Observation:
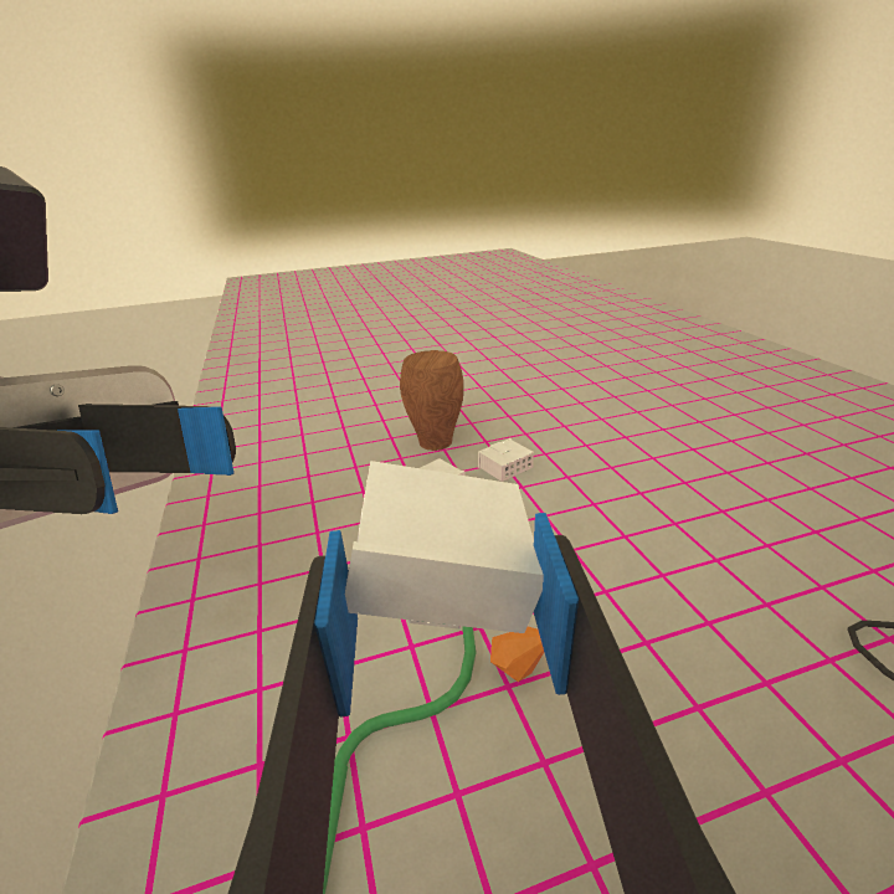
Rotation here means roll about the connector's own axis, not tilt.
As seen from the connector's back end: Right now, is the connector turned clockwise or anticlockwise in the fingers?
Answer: Clockwise
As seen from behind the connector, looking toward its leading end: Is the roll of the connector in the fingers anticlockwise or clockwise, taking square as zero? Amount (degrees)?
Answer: Clockwise, 15°
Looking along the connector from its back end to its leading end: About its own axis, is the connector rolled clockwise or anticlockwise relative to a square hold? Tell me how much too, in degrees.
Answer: Clockwise, 15°
